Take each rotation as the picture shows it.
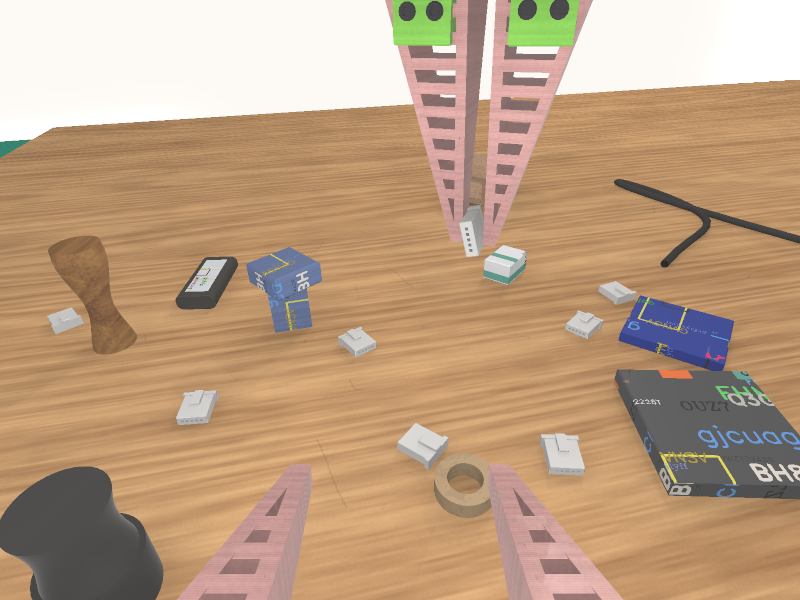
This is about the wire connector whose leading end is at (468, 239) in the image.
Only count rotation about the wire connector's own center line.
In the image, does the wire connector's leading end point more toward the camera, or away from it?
Toward
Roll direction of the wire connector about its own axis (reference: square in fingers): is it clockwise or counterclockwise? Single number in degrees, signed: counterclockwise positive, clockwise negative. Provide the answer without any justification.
15
